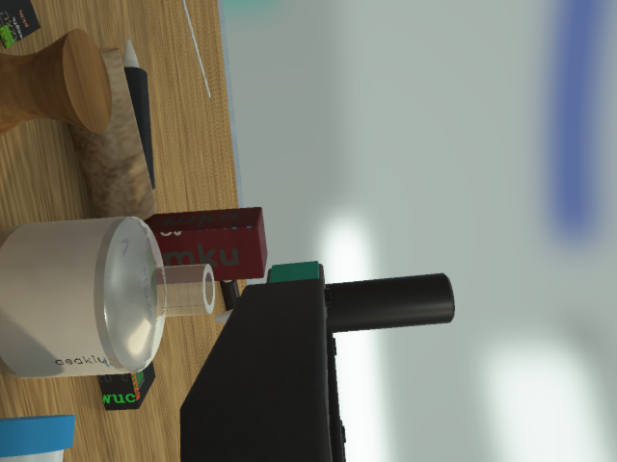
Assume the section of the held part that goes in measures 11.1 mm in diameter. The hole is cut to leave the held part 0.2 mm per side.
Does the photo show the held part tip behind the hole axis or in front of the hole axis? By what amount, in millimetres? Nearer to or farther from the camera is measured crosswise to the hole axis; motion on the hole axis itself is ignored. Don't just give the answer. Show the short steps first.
Tip at (216,318), hole at (209,288)
Gap along the axis ≈ 1.5 mm
Pushed straight in, it lands at (212,318)
Its miss has a component of 1.9 px away from the viewer
Scale that way ≈ 0.67 px/mm
Offset = 1.9 / 0.67 = 2.8 mm
Answer: behind, 2.8 mm

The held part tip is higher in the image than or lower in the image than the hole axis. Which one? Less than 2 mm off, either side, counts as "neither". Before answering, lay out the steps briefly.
Tip at (216,318), hole at (209,288)
Gap along the axis ≈ 1.5 mm
Pushed straight in, it lands at (212,318)
Its miss has a component of 30.2 px toward the bottom of the picture
Scale that way ≈ 2.84 px/mm
Offset = 30.2 / 2.84 = 10.6 mm
Answer: lower

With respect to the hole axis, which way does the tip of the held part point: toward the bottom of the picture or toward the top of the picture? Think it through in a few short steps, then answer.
Tip at (216,318)
50 mm back along its center line: (356,305)
If it were straight, that would be at (357,310)
The difference has a component of 4.7 px toward the top of the picture
At about 2.89 px/mm, that's 4.7 / 2.89 = 1.6 mm
Its back end leans asin(1.6 / 50) = 2° that way, so its tip points toward the bottom of the picture
Answer: down

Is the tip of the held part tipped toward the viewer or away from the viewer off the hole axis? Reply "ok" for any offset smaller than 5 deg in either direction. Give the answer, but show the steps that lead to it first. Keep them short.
If it were straight, the held part would be seen about 77° from end-on
It's seen about 76° from end-on
Its back end leans 77 - 76 = 1° toward the viewer, so its tip points away from the viewer
Answer: ok
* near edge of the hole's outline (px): (205,288)
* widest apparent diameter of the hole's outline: 33 px
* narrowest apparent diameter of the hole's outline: 8 px
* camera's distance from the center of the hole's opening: 17.3 cm
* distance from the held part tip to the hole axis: 11.0 mm
